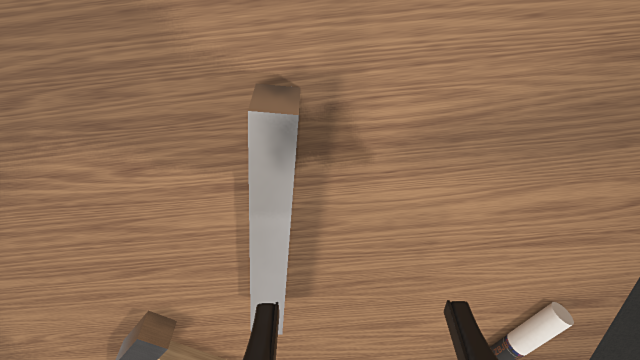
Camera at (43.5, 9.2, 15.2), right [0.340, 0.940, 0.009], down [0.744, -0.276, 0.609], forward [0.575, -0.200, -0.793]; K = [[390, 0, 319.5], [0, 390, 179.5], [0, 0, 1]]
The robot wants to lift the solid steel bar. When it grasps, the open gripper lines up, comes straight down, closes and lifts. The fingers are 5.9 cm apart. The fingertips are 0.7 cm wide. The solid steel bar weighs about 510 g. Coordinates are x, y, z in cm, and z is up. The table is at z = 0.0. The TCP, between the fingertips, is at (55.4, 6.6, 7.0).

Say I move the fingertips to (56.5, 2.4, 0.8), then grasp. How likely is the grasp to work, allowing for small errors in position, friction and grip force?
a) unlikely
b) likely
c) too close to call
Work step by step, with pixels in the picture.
Open fingertips: (223, 232) and (337, 231)
Their height above the table: 0.8 cm
Way in: clear.
The fingers overlap it by 1.6 cm from their tips.
Width at the pads: 1.9 cm
Once gripped, the pads press on it about 5° from head-on.
Weight: about 510 g
Center of mass: (271, 231), 0.5 cm horizontally from the middle of where it's gripped
The pads can hold that.
Answer: b

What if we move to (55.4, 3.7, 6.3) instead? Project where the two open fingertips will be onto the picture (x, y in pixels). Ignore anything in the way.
(211, 308) and (365, 307)

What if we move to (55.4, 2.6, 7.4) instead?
(179, 339) and (339, 337)
